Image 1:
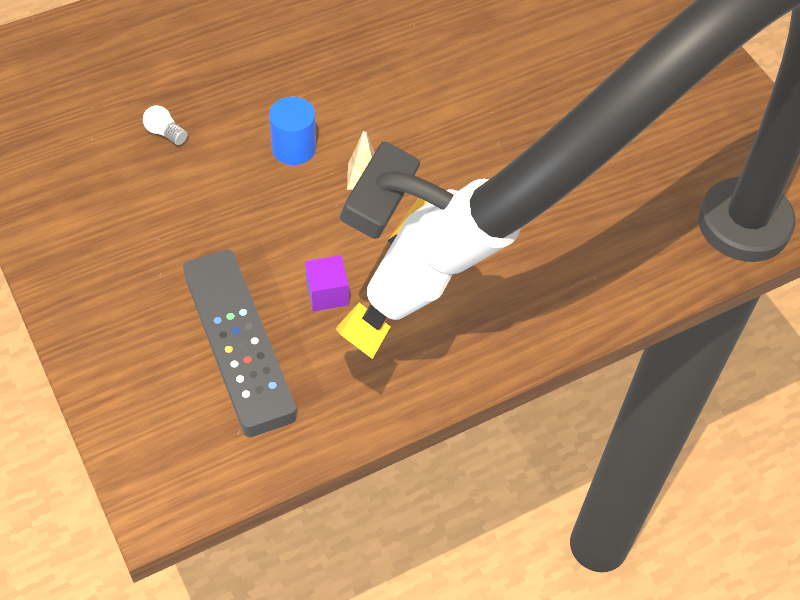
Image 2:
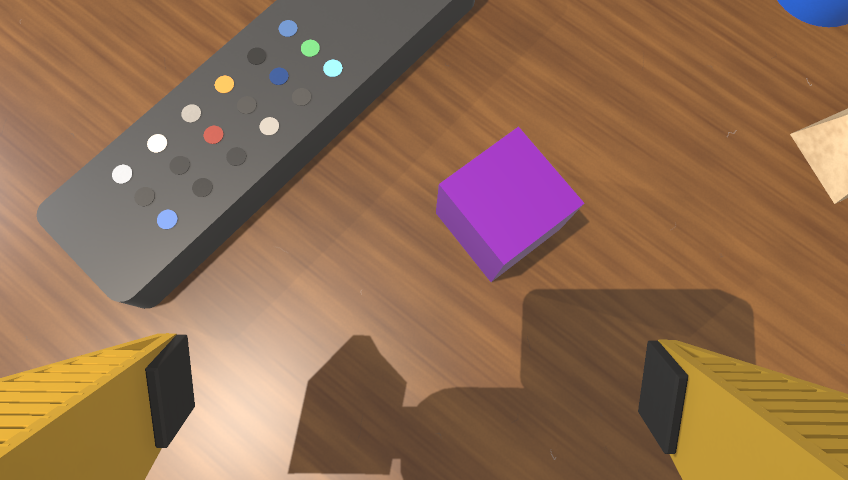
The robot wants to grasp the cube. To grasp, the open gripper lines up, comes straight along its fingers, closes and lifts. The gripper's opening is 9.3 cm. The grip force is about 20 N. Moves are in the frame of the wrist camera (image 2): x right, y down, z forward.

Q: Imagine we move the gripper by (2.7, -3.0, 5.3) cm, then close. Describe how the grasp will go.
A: The fingers miss it, and close on air.

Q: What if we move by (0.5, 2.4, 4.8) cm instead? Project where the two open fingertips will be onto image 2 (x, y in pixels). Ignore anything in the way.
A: (274, 415) and (595, 419)
